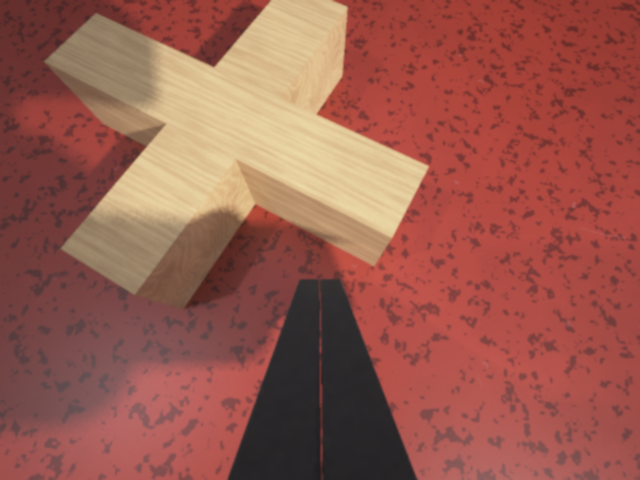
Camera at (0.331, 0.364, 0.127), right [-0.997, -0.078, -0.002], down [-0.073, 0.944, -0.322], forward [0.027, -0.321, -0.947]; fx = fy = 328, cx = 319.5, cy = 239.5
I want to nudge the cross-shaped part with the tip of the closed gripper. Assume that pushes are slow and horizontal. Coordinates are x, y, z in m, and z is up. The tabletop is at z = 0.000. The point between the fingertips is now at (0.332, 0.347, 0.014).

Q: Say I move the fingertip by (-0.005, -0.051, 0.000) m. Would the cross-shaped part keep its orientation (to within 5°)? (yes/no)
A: no

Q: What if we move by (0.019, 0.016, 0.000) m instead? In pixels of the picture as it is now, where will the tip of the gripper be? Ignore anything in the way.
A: (259, 342)

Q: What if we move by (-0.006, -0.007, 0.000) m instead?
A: (340, 279)

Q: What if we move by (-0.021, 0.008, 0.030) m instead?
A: (403, 320)
